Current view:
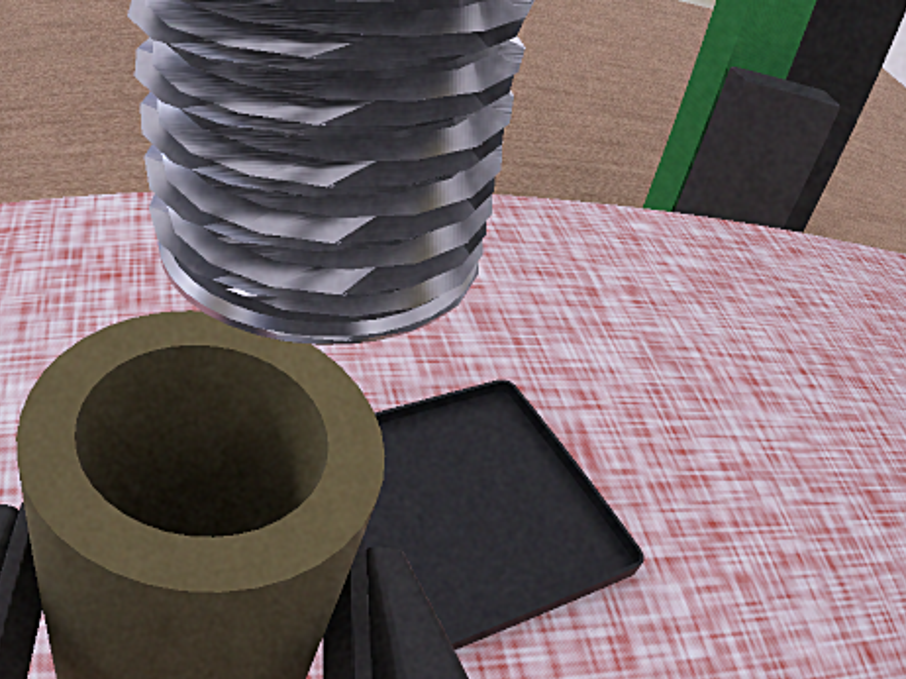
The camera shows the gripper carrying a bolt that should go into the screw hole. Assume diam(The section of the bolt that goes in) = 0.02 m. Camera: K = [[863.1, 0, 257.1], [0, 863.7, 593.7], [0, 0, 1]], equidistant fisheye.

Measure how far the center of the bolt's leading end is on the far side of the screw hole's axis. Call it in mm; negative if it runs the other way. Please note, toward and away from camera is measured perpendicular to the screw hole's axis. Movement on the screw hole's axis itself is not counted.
-3.0

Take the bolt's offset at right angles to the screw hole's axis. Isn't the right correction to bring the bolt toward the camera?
No

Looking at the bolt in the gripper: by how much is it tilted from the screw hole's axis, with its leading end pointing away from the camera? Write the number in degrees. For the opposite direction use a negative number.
1

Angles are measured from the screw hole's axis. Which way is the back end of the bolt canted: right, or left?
It's canted left.

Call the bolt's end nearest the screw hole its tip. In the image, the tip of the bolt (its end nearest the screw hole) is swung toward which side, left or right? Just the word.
right

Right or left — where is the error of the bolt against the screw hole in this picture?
Right

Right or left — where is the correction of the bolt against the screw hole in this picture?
Left

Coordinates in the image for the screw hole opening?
(202, 431)

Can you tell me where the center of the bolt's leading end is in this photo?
(318, 245)

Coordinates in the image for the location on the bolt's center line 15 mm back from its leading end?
(330, 17)

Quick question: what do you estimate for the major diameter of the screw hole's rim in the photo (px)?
254 px

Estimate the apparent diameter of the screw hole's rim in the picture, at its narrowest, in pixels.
190 px

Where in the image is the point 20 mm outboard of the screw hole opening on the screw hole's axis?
(225, 231)

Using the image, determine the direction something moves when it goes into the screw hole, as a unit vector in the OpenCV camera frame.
[-0.12, 0.51, 0.85]

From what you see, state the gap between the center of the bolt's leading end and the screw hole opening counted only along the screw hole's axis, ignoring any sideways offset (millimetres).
22.2 mm

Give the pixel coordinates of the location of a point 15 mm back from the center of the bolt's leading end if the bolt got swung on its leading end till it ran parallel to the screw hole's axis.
(367, 20)

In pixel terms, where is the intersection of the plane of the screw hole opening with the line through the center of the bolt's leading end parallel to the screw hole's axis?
(270, 471)
